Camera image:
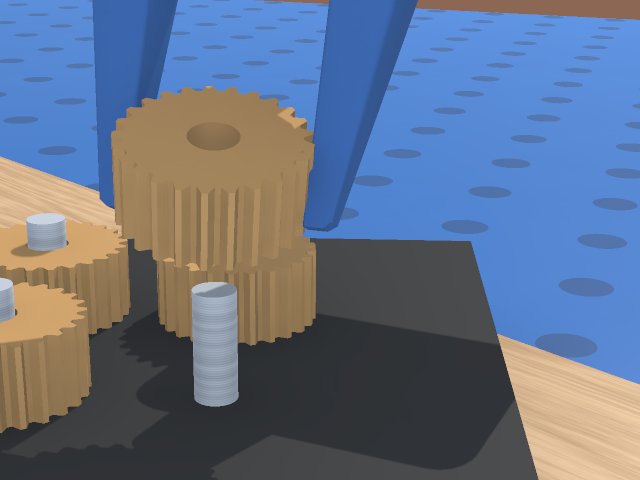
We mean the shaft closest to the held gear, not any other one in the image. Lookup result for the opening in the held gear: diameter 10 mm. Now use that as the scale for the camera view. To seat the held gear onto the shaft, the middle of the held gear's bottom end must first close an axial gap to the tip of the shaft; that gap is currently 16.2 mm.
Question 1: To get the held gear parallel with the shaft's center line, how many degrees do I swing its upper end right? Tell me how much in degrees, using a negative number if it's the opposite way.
-2
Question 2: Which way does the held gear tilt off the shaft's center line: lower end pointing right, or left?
Left
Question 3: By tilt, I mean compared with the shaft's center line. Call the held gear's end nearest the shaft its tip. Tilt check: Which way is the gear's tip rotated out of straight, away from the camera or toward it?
The tip is rotated 19° away from the camera.
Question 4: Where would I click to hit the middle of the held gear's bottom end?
(212, 211)
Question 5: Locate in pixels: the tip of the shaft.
(214, 289)
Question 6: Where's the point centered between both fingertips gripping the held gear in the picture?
(215, 218)
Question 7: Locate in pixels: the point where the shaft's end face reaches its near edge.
(214, 297)
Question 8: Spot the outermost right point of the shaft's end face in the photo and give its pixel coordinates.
(236, 289)
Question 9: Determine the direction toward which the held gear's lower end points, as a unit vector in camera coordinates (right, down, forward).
[-0.07, 0.80, 0.60]
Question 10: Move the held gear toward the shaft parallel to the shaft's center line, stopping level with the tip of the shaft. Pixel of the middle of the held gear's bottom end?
(214, 289)
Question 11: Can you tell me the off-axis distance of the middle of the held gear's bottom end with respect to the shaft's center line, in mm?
0.2 mm
